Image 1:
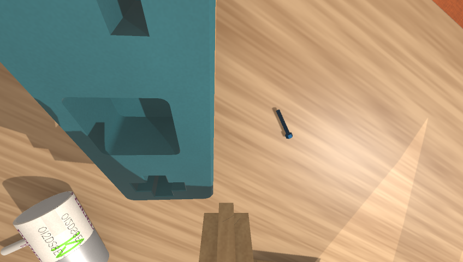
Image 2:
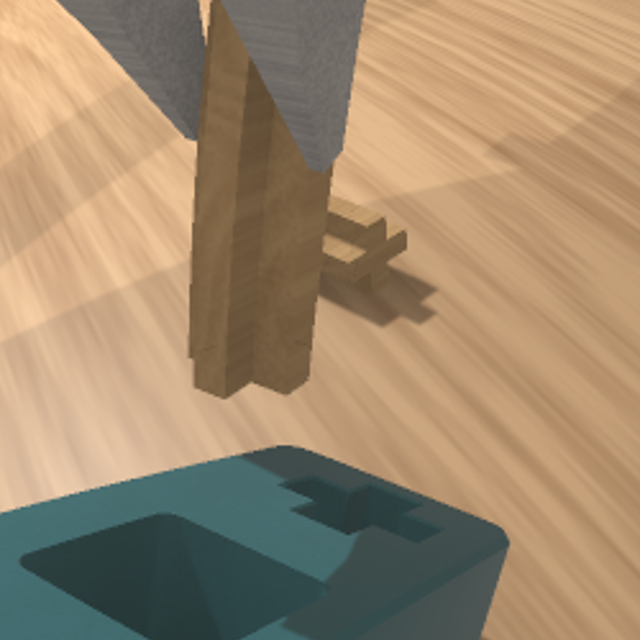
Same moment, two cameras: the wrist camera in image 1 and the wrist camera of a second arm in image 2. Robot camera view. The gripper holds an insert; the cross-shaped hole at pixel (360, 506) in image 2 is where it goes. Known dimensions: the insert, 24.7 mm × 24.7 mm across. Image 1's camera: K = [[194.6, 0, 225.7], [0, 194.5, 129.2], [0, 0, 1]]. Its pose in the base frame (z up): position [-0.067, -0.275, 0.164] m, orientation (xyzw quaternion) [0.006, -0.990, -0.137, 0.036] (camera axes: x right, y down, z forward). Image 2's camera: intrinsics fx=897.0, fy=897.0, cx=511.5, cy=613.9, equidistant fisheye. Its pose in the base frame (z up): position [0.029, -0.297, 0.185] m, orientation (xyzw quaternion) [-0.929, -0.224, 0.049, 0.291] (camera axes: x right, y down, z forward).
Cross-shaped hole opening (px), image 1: (159, 187)
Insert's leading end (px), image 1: (226, 217)
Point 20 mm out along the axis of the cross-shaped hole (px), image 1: (152, 226)
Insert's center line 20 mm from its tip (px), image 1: (226, 254)
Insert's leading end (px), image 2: (247, 368)
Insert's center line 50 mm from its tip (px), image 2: (267, 126)
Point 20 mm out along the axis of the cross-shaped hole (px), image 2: (388, 399)
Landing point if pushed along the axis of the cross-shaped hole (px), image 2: (233, 435)
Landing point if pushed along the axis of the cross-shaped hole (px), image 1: (225, 193)
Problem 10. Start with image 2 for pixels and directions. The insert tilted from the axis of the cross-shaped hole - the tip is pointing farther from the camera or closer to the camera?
Farther
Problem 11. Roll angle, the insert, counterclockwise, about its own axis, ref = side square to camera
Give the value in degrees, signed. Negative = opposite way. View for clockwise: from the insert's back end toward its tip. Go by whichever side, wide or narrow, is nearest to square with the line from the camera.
-36
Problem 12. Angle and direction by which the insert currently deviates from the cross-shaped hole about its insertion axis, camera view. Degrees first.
3° counterclockwise
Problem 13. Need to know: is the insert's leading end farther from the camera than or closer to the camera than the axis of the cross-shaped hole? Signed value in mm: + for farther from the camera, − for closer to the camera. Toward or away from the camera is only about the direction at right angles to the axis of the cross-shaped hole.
28.2
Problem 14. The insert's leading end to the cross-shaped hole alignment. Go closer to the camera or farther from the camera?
Closer
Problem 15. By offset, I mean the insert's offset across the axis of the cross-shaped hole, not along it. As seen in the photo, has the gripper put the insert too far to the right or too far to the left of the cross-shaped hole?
It has put it too far to the left.
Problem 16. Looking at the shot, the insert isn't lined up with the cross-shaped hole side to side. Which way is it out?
Left
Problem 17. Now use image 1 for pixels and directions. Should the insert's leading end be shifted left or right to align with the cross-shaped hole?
Left
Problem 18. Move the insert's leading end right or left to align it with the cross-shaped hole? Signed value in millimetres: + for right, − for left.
-38.3
